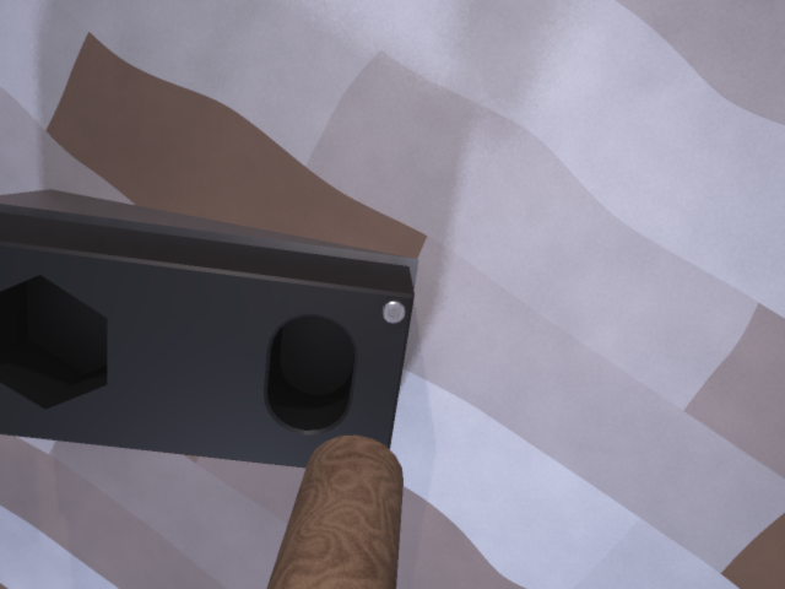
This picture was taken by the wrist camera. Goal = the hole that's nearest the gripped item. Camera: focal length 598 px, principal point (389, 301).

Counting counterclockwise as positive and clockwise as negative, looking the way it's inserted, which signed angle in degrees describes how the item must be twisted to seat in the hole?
-5.0°
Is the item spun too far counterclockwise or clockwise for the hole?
Counterclockwise
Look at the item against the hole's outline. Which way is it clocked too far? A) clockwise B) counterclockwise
B
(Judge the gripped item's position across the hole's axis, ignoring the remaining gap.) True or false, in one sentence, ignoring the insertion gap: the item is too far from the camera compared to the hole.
True, it is too far from the camera.
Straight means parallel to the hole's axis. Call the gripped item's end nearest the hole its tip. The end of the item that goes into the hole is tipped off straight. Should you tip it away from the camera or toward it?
away
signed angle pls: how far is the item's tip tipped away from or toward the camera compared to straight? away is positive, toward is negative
-2.9°
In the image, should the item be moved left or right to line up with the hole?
Left
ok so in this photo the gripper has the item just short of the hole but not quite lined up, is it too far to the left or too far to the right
too far to the right
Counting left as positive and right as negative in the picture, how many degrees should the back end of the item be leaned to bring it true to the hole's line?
-4.3°
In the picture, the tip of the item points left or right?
right
